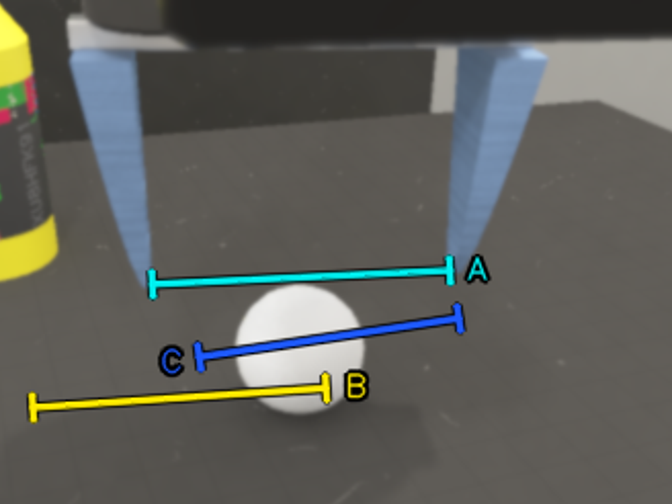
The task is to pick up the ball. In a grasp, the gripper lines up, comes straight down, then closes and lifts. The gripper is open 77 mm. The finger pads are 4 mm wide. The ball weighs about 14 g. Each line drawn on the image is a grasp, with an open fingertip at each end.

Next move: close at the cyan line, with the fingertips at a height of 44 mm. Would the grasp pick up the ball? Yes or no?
No
